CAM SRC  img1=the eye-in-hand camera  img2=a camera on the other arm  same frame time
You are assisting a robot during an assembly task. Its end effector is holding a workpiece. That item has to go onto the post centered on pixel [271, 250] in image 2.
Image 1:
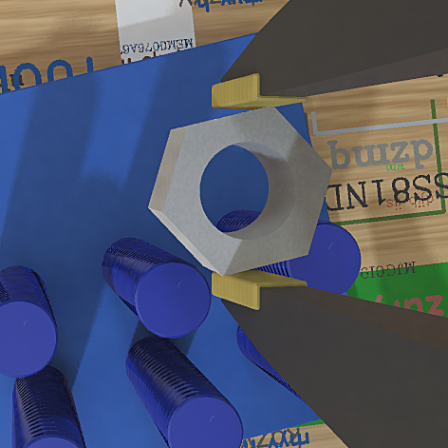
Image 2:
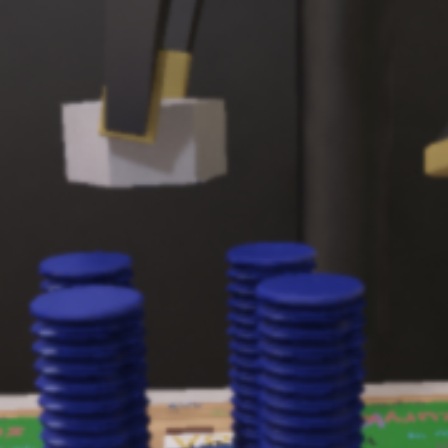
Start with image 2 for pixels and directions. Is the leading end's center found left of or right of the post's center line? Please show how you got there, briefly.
Leading end at (148, 177), post at (271, 250)
Gap along the axis ≈ 14.1 mm
Pushed straight on, it lands at (151, 237)
Its miss has a component of 119.6 px left
Scale that way ≈ 4.43 px/mm
Offset = 119.6 / 4.43 = 27.0 mm
So: left

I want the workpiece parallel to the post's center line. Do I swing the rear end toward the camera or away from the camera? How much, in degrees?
away, 1°

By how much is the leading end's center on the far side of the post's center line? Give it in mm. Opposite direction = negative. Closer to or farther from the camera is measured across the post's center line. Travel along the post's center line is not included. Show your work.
Image 2: leading end at (148, 177), post at (271, 250)
Image 1: leading end at (225, 188), post at (324, 260)
Let g be the gap along the axis, d the offset away from image 2's camera, and s the offset to the right in image 2
s ≈ -27.0 mm
In image 2 it looks 17.4 mm out along the axis: 0.98 g + 0.18 d + 0.01 s = 17.4
In image 1 it looks -10.1 mm across the axis (down is positive): -0.93 d - 0.36 s = -10.1
Solving: g = 14.1 mm, d = 21.3 mm
So: +21.3
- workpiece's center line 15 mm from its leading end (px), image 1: (245, 190)
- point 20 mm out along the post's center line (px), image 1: (360, 270)
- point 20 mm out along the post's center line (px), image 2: (269, 155)
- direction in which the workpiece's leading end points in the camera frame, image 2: [0.03, 0.97, 0.25]
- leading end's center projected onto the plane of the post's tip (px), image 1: (209, 187)

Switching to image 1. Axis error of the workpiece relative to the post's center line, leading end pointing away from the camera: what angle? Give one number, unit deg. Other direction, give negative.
0

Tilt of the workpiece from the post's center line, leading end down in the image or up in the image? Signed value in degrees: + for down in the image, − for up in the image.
-1

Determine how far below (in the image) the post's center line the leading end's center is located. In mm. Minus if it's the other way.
-12.7

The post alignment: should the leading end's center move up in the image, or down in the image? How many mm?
down, 12.7 mm
